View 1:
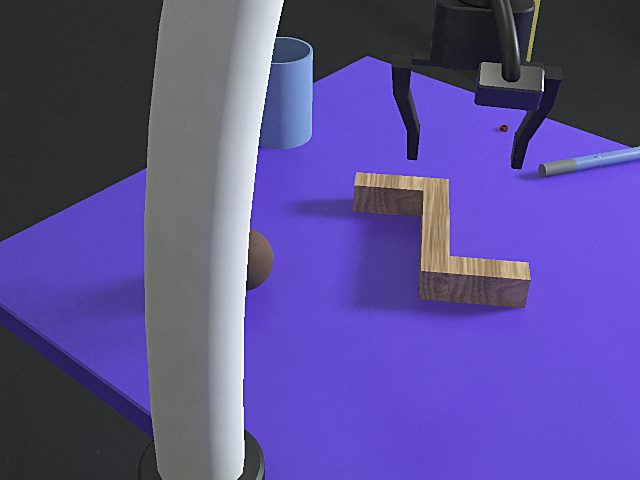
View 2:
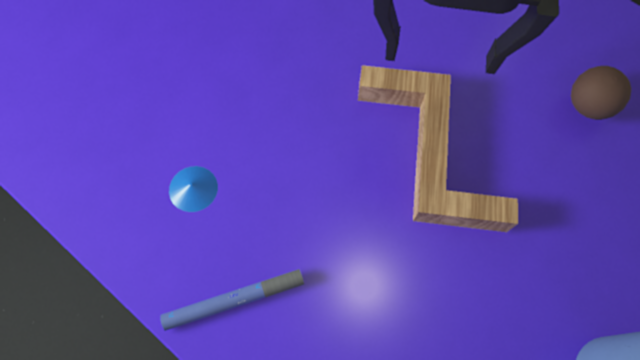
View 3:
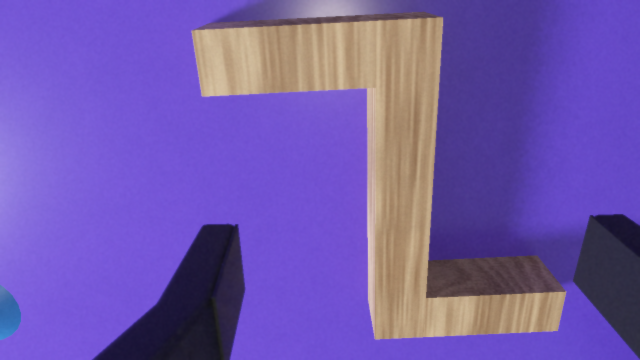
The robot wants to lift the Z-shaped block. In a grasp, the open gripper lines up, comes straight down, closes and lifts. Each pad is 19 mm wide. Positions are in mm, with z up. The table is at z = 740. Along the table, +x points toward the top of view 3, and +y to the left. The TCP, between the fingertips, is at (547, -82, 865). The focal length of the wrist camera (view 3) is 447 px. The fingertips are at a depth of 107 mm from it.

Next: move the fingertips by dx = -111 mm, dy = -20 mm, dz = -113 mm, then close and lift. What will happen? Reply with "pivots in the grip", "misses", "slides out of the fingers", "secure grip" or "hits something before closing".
hits something before closing

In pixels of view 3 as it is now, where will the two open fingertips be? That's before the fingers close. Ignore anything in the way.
(319, 308) and (460, 304)

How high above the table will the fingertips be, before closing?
12 mm

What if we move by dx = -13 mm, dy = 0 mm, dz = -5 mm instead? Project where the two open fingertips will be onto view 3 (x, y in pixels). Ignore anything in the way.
(248, 290) and (558, 282)

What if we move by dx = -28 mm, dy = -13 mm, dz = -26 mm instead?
(302, 284) and (556, 278)

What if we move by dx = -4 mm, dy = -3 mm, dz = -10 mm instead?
(260, 249) and (566, 241)
